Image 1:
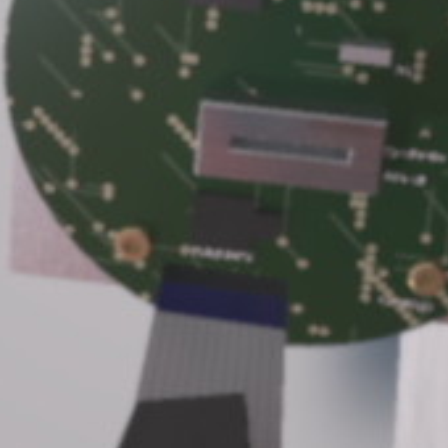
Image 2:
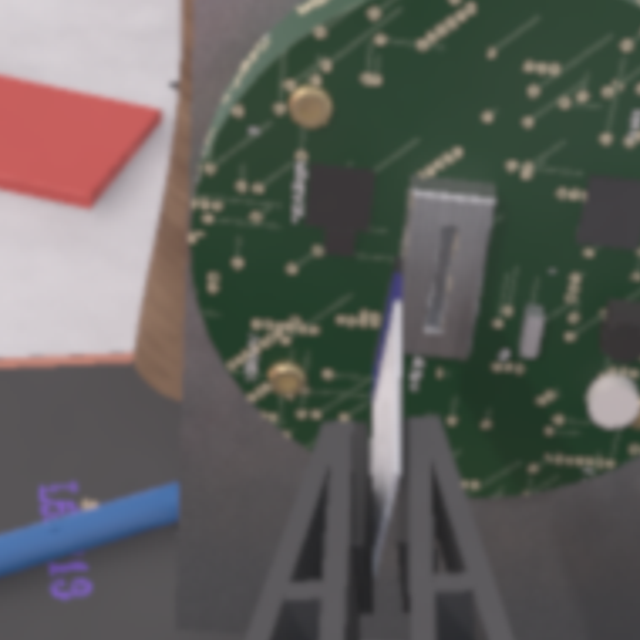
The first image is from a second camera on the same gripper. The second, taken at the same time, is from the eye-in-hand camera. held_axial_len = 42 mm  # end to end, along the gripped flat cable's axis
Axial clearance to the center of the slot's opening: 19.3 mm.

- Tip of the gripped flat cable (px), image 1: (225, 274)
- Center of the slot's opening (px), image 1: (289, 149)
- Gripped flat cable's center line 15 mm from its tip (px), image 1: (216, 350)
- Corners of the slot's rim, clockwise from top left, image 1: (231, 136), (349, 150), (348, 162), (230, 149)
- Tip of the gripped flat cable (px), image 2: (388, 308)
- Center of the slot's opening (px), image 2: (441, 280)
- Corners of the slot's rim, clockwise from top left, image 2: (442, 226), (456, 228), (440, 330), (427, 329)
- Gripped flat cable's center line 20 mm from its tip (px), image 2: (386, 403)
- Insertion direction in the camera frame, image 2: [-0.05, -0.64, 0.77]
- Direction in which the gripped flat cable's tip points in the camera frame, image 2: [-0.03, -0.66, 0.75]
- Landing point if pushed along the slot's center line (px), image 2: (387, 234)
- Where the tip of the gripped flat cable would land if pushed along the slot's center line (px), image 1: (240, 197)

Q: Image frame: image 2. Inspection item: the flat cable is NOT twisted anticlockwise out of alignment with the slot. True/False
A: True

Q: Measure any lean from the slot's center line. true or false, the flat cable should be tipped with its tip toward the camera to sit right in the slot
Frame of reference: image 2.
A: false

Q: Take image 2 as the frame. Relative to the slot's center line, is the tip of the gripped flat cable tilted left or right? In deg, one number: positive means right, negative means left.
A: +1

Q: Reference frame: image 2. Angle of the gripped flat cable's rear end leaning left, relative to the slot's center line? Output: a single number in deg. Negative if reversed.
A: +1

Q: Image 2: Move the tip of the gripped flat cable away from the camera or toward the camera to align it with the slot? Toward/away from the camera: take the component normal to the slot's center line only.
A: Away

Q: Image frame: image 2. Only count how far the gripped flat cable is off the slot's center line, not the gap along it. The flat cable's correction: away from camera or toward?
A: Away from the camera.

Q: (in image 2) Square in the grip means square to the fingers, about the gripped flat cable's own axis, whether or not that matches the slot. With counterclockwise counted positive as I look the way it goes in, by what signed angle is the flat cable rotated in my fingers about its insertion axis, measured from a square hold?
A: -14°

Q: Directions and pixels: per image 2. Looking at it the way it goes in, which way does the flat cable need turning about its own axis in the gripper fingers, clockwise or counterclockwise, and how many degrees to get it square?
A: 14° counterclockwise
